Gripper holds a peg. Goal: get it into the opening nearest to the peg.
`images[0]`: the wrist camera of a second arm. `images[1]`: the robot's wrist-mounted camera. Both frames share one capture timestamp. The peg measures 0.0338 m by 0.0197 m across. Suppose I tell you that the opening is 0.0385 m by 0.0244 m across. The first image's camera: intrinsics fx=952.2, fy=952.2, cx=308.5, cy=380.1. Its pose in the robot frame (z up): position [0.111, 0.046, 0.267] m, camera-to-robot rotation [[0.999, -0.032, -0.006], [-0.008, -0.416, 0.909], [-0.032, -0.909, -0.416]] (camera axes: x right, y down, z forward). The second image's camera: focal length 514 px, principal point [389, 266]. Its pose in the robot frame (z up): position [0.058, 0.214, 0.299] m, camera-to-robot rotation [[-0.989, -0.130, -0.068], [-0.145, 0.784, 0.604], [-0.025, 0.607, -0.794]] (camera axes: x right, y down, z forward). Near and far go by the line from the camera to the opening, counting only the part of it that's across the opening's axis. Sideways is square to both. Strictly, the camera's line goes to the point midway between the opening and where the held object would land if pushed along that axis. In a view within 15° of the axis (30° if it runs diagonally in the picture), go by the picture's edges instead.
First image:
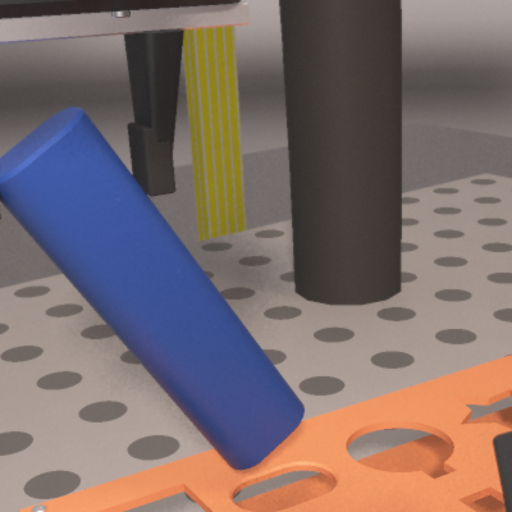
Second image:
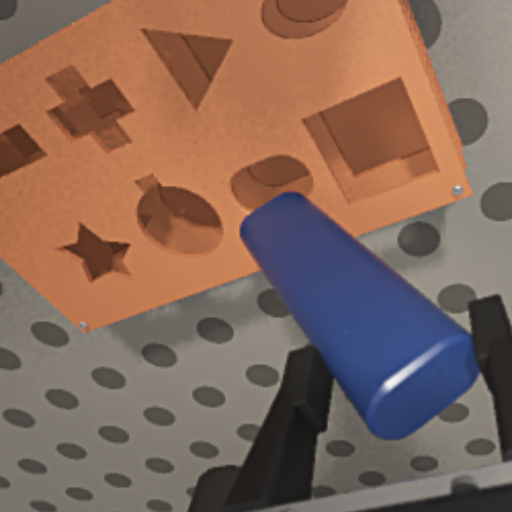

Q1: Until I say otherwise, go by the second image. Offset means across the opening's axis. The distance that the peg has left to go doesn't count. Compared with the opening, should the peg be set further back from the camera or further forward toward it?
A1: Further forward
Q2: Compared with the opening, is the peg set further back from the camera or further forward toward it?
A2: Further back
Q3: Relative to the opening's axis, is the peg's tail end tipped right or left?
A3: Right
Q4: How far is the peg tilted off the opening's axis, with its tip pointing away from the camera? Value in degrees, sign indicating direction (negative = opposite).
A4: +23
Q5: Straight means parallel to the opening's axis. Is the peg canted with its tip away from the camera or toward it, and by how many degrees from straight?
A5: Tip away from the camera, 23°
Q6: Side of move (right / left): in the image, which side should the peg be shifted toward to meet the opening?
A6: Left
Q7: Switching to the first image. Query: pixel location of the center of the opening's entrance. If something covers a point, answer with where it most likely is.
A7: [284, 485]
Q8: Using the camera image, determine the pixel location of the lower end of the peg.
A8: [267, 435]
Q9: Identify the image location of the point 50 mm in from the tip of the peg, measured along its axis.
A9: [188, 337]
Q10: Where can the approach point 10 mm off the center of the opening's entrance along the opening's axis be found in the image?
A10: [283, 460]
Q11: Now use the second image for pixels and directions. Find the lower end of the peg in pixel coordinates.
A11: [275, 221]
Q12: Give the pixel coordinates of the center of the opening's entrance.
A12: [271, 187]
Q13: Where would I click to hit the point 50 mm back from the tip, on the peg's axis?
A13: [315, 265]
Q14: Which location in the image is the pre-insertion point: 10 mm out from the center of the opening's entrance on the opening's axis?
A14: [266, 198]
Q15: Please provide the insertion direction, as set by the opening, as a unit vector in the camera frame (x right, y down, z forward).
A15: [0.02, -0.61, 0.79]
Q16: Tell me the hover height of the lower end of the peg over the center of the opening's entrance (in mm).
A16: 16.4 mm
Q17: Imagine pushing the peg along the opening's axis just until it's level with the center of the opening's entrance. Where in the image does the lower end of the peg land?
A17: [282, 201]
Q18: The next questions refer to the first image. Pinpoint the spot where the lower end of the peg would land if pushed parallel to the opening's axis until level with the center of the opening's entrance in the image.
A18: [269, 476]
